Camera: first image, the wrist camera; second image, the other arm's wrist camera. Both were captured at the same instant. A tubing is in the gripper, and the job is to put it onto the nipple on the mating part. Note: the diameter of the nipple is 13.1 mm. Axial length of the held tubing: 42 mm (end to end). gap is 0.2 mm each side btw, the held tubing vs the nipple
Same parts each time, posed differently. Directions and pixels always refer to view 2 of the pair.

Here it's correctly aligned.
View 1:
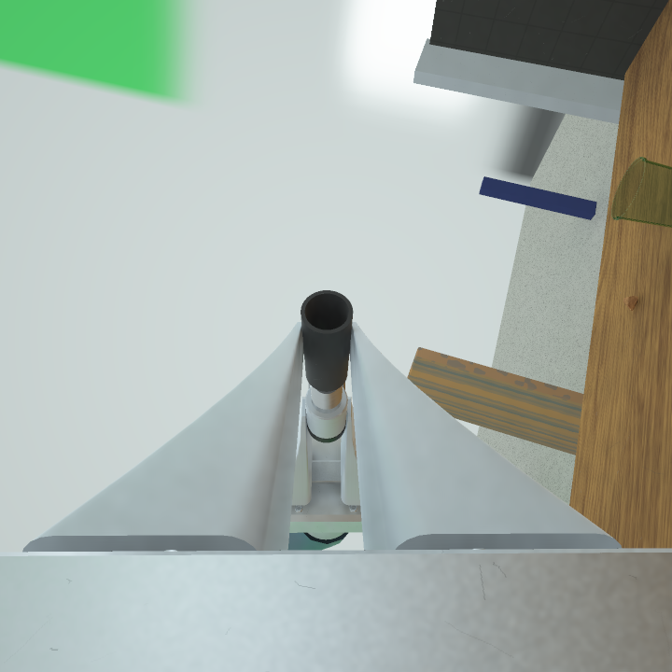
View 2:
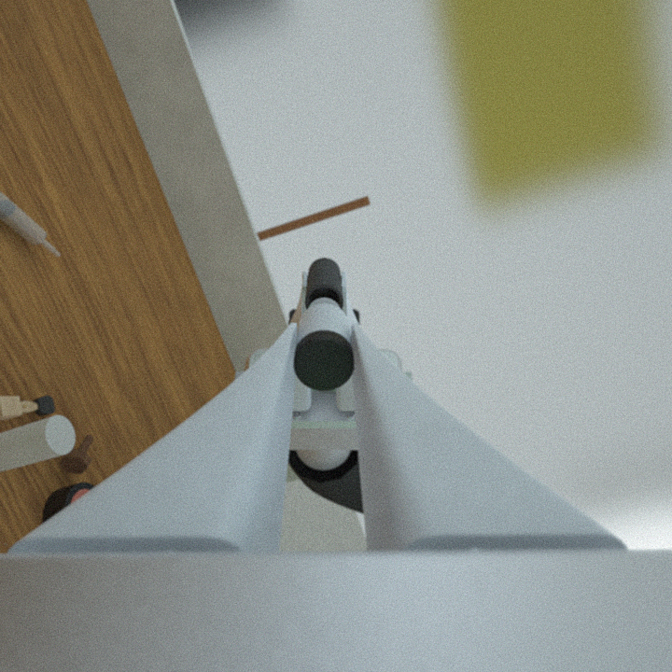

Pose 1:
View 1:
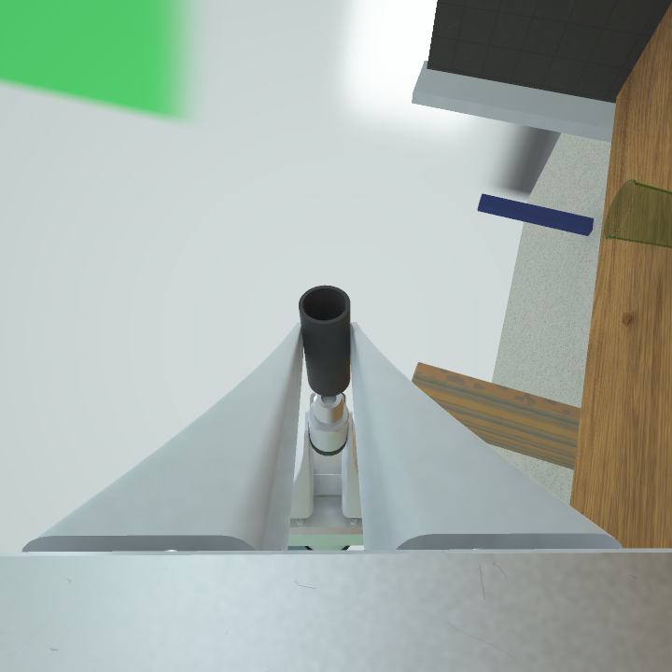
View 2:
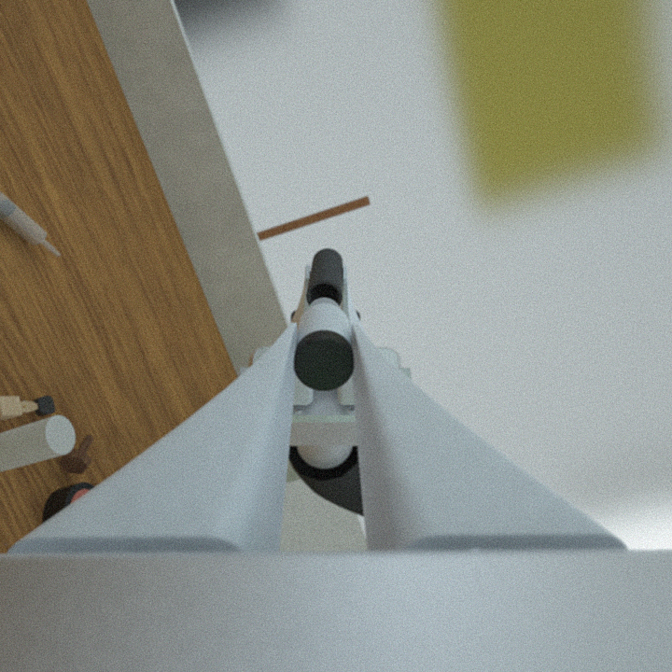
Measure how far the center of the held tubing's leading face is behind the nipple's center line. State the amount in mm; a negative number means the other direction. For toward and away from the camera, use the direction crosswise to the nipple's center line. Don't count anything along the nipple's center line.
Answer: 2.1
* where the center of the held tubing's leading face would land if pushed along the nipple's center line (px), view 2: (324, 314)
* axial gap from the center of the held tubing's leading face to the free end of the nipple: 20.8 mm

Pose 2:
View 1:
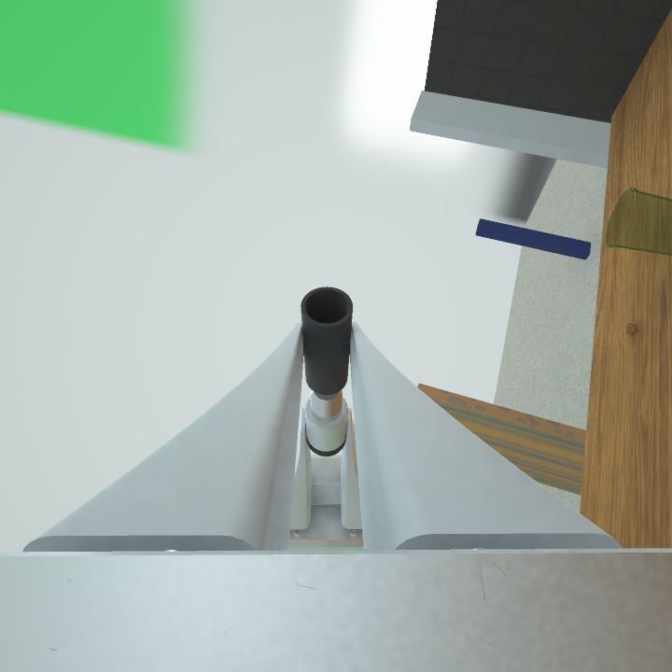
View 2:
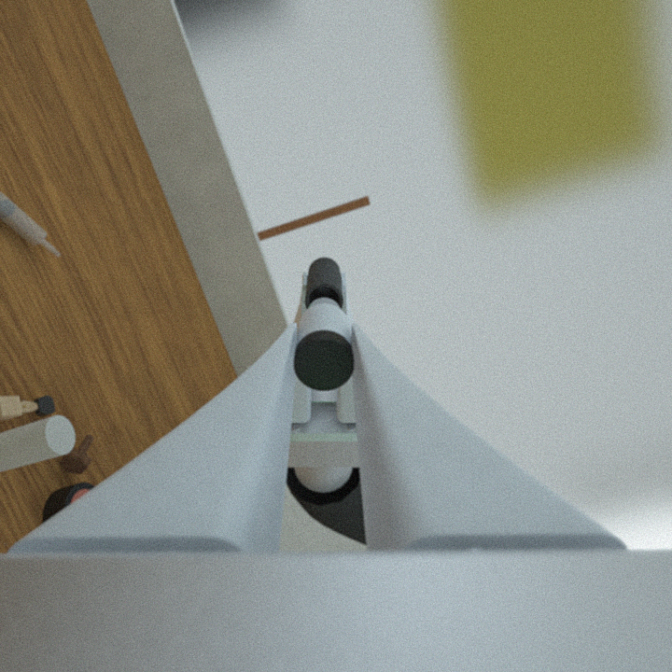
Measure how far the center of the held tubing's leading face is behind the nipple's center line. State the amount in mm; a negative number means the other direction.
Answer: 0.0
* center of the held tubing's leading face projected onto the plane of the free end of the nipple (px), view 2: (324, 309)
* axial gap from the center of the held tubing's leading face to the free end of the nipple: 9.0 mm
